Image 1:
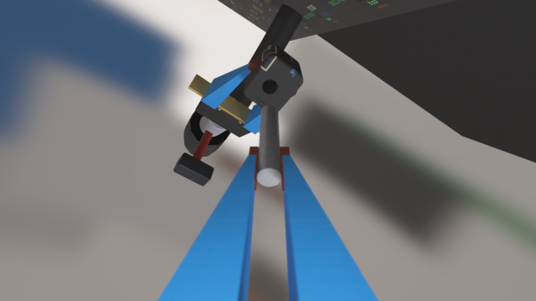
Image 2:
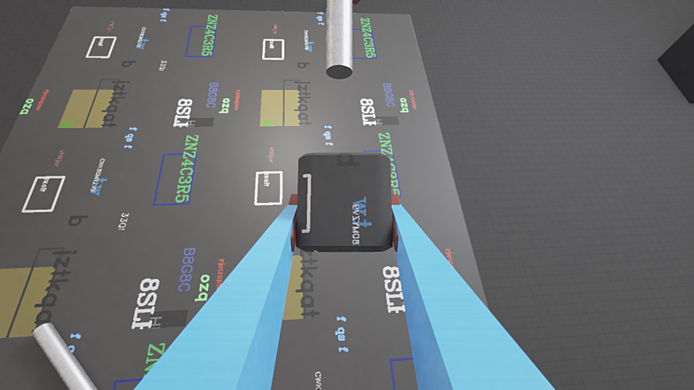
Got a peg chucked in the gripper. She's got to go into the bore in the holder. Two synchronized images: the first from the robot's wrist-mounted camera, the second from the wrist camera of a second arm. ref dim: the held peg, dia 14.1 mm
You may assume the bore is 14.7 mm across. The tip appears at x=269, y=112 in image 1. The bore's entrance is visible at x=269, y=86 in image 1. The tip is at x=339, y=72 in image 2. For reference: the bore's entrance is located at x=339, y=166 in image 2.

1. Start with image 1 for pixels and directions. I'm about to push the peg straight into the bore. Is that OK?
Yes. It's lined up and straight, so guide it straight in.
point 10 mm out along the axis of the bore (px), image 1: x=269, y=91
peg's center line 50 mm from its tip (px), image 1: x=269, y=148
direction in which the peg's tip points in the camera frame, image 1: [0.01, -0.59, 0.81]
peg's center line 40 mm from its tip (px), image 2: x=339, y=7
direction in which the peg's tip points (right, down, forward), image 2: [0.00, 0.98, -0.21]
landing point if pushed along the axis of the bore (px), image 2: x=338, y=166
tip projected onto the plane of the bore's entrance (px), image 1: x=269, y=86
